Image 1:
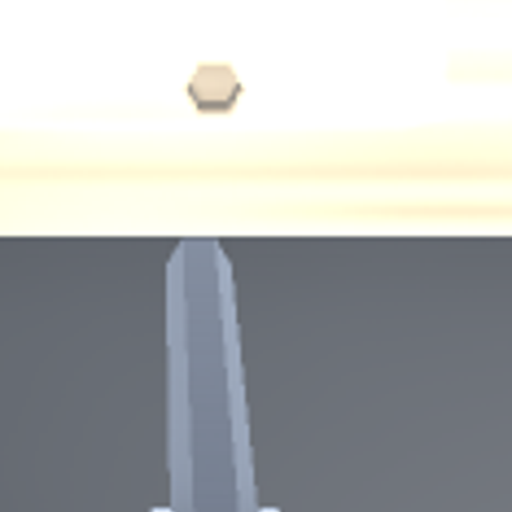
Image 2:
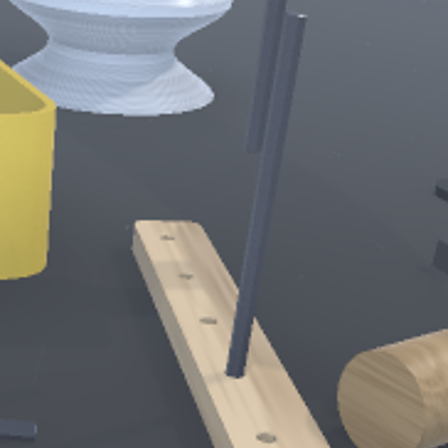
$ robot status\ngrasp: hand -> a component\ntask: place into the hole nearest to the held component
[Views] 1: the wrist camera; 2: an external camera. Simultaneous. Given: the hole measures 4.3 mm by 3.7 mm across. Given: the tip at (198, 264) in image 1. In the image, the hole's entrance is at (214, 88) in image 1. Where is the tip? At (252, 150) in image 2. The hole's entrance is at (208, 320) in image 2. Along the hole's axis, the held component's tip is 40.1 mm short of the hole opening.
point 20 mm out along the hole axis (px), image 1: (220, 143)
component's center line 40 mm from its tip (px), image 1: (211, 469)
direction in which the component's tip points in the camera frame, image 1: [0.00, -0.19, 0.98]
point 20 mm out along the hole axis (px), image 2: (220, 237)
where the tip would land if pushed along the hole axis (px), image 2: (224, 323)
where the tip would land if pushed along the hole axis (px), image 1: (190, 133)
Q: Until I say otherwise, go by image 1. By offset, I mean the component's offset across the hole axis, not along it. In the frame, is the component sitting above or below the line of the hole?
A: Below
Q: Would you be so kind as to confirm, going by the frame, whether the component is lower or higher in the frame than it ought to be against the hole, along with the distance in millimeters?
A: Lower, 4 mm
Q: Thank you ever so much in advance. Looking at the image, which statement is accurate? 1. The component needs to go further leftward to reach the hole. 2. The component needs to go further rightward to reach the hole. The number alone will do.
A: 2
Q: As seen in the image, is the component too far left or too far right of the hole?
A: Too far left
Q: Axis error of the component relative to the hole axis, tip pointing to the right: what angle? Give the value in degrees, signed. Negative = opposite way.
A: 0
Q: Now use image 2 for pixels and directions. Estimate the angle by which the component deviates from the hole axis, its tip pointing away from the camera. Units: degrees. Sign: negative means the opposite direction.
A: 0
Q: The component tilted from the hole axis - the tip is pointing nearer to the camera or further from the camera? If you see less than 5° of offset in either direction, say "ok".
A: ok
